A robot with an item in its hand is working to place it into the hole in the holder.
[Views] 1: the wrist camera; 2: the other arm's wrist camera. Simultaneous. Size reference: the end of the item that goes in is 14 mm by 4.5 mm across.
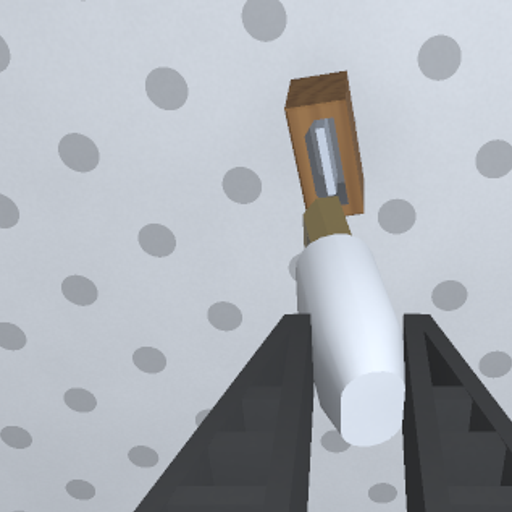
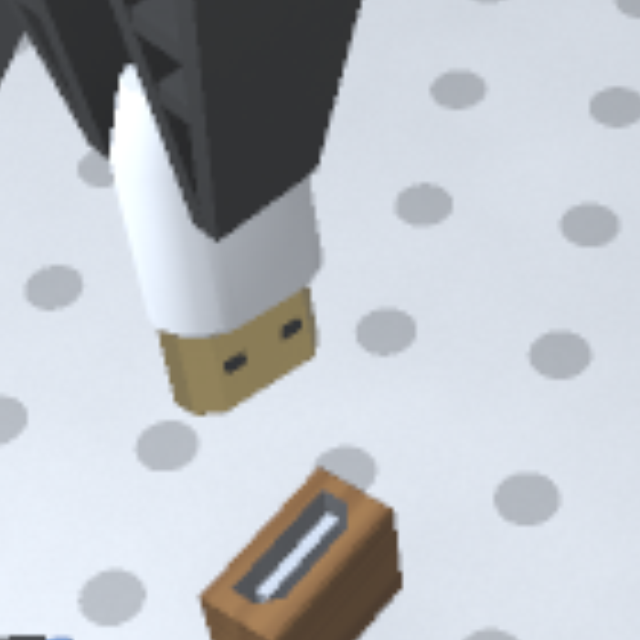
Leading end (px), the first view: (320, 243)
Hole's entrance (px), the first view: (325, 164)
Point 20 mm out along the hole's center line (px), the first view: (321, 222)
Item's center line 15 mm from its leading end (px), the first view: (343, 318)
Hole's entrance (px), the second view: (297, 550)
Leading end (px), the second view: (255, 376)
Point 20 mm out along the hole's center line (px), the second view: (272, 425)
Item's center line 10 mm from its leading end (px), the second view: (234, 279)
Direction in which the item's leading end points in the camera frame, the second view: [0.11, 0.74, 0.66]
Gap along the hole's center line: 0.0273 m
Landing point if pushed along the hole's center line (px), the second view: (290, 553)
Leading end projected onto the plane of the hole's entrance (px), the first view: (327, 160)
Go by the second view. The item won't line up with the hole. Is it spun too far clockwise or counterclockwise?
It's spun 9° too far clockwise.
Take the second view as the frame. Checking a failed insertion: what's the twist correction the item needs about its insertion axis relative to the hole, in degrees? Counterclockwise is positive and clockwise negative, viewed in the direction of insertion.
9°
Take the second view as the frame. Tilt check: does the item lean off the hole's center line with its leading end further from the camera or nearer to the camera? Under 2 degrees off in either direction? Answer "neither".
Nearer
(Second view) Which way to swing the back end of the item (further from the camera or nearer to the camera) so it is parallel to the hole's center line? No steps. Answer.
Nearer
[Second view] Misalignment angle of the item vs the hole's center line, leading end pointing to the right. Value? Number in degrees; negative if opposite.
0
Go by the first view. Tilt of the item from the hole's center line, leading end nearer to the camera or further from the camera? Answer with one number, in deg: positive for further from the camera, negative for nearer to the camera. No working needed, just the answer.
-7
